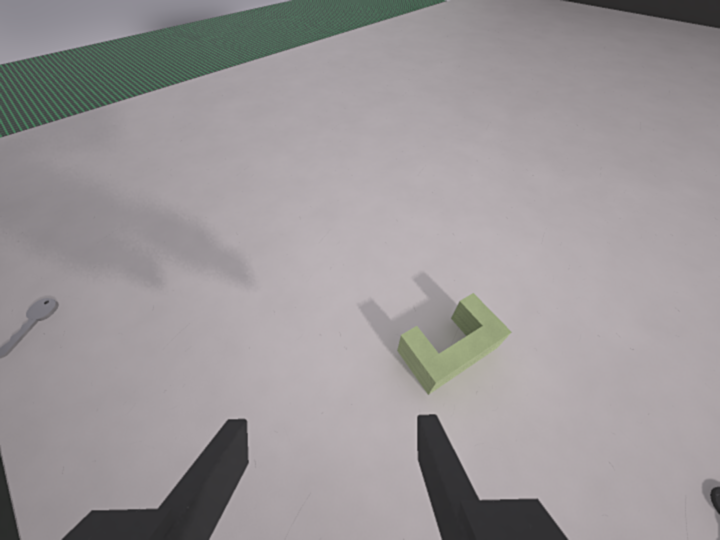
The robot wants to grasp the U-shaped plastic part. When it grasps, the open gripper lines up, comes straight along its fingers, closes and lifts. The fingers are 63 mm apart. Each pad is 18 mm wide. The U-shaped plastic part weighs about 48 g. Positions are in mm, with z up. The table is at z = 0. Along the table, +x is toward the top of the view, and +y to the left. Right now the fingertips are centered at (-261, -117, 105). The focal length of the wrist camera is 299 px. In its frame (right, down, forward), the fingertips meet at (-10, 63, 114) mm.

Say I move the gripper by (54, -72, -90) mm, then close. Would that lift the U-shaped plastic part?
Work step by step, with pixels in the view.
Open fingertips: (401, 373) and (487, 371)
Their height above the table: 15 mm
Way in: clear.
The fingers overlap it by 19 mm from their tips.
They meet a corner or a slope.
That's too steep for friction to hold.
Answer: No
